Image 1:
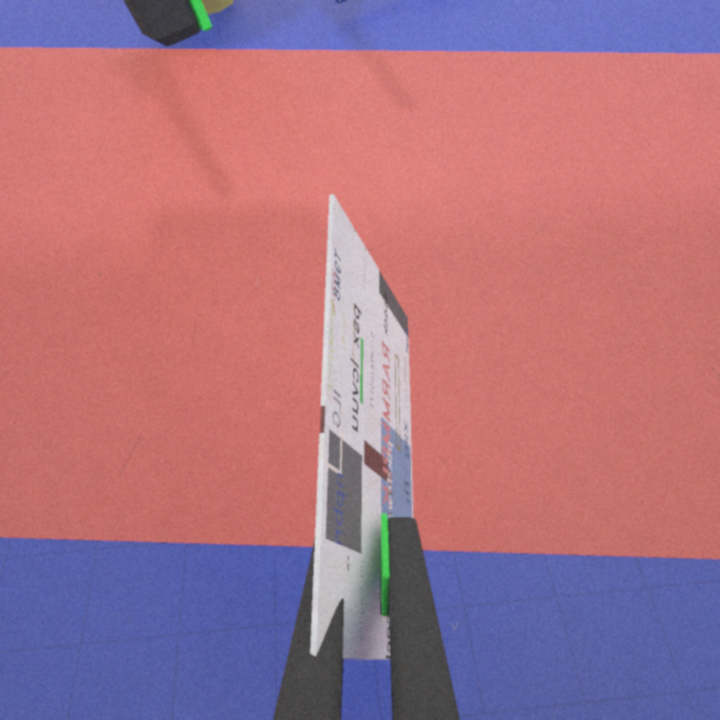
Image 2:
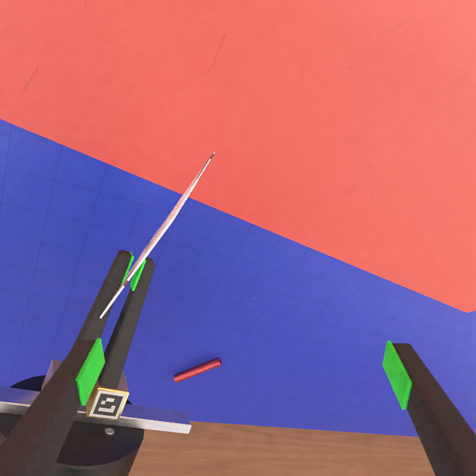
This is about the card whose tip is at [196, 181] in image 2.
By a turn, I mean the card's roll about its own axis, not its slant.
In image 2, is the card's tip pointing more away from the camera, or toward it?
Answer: toward

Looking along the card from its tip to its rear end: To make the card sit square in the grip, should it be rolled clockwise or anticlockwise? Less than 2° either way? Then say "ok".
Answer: anticlockwise
